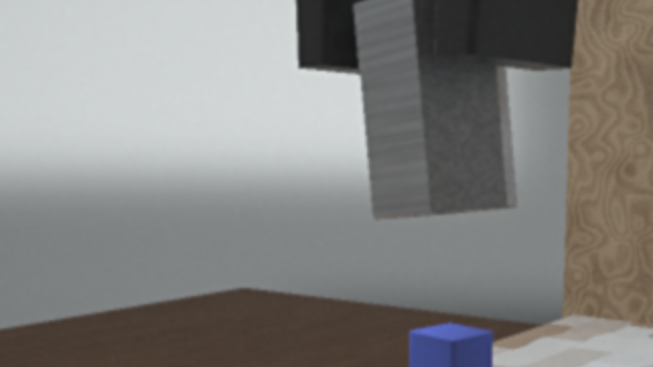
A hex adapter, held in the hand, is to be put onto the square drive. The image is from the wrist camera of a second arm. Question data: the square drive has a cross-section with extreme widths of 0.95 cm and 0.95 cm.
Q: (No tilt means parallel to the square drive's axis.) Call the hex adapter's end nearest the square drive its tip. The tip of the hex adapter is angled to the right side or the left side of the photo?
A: It is angled to the right side.

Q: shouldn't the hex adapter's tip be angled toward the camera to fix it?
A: no

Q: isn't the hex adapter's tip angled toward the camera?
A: yes

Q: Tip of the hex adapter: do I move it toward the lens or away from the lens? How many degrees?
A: Away from the lens, 5°

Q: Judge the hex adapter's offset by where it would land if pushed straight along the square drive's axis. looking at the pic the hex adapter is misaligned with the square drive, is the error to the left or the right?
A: to the left

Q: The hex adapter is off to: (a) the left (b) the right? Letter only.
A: a
